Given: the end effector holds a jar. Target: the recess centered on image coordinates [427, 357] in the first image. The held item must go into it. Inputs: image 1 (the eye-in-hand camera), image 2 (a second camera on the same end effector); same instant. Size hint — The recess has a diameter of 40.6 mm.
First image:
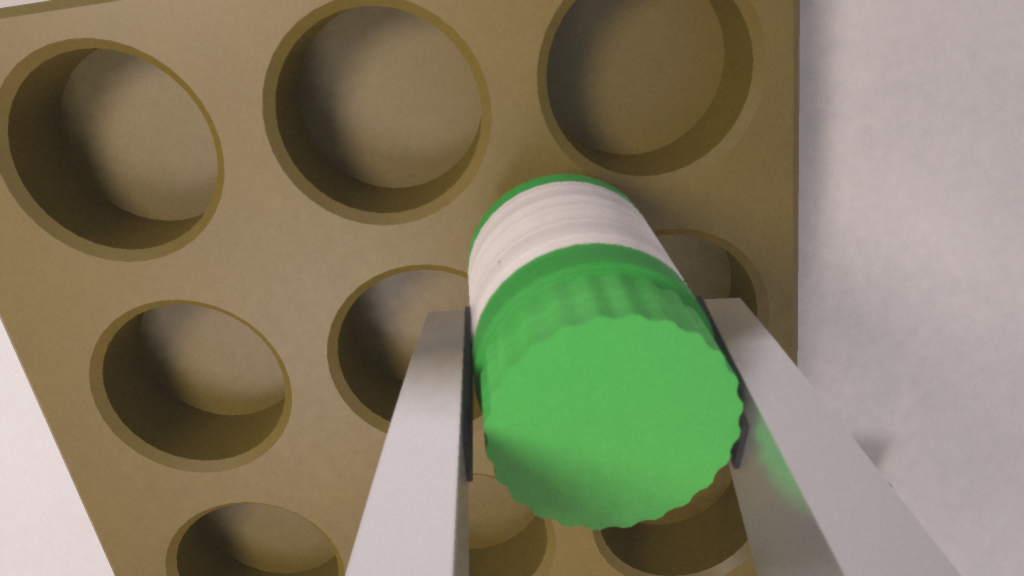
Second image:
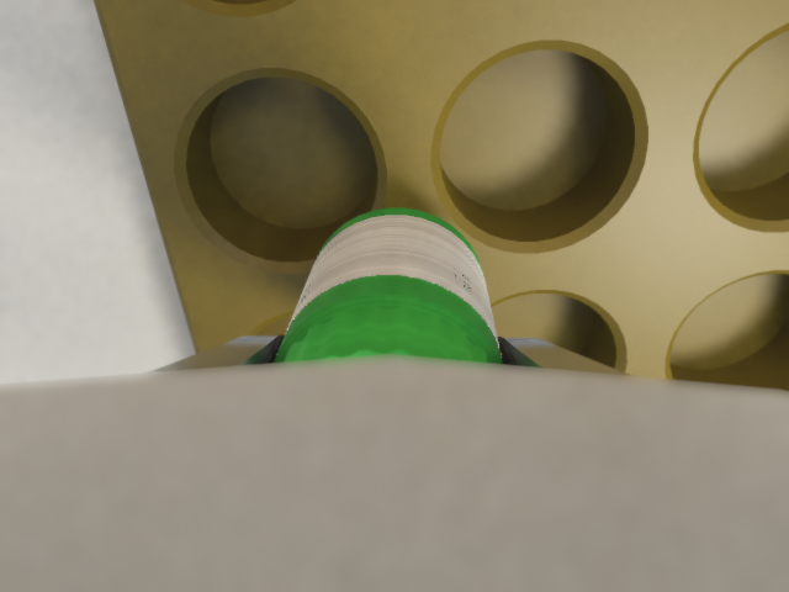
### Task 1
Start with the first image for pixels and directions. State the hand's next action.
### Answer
Tilt the jar's tail end 3° to the left and 3° toward the viewer, pivoting on its leading end. Shift the jar 27.6 mm to the left and 27.2 mm away from the viewer. Then slide it straight in.
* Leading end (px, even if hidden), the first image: [559, 259]
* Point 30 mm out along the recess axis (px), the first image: [415, 433]
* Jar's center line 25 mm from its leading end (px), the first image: [578, 318]
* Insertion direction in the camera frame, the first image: [-0.03, -0.39, 0.92]
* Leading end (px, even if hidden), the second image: [397, 287]
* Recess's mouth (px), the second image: [538, 155]
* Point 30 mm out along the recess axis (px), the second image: [575, 206]
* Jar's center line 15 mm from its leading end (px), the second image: [395, 319]
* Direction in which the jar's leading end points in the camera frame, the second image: [0.04, -0.42, 0.90]
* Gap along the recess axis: 9.8 mm
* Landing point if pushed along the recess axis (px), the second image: [397, 267]
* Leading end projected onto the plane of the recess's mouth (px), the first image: [555, 242]
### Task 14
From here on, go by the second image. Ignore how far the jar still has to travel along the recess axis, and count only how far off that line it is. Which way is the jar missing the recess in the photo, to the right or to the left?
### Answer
It's missing it to the left.
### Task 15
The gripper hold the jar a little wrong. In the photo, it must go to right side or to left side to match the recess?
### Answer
Right side
